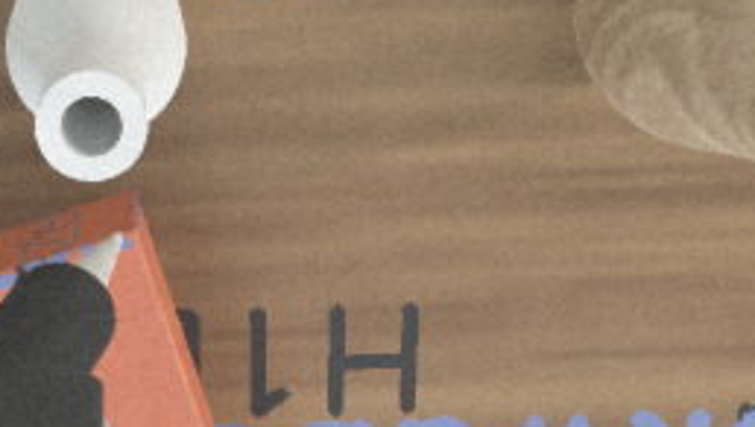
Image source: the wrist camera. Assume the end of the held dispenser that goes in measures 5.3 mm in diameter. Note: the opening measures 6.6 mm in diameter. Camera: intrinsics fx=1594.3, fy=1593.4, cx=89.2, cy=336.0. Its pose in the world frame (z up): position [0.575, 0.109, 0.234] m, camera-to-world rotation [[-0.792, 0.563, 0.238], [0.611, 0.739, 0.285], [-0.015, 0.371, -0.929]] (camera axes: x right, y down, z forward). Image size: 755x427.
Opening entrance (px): (91, 126)
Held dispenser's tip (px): (118, 237)
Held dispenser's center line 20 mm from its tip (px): (64, 311)
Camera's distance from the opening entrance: 17.0 cm
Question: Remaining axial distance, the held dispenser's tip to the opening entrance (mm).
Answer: Can't tell exactly from nearly end-on: roughly 7 to 25 mm. A side view would help.
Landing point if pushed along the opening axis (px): (117, 181)
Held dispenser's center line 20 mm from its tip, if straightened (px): (118, 311)
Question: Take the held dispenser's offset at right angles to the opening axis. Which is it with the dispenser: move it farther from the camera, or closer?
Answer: Move it closer to the camera, 5.9 mm.
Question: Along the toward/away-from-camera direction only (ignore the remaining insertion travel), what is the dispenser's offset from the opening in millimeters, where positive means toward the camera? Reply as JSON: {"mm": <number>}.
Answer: {"mm": -5.9}
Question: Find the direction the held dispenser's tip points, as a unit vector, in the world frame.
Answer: [-0.19, 0.13, -0.97]
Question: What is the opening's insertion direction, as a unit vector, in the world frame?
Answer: [0.00, 0.00, -1.00]
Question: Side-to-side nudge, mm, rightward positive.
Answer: -3.0 mm
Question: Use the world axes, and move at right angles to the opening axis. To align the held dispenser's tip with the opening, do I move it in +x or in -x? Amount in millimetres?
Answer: 1.4 mm -x
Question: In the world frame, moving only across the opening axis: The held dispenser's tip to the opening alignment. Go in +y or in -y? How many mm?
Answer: 6.5 mm -y
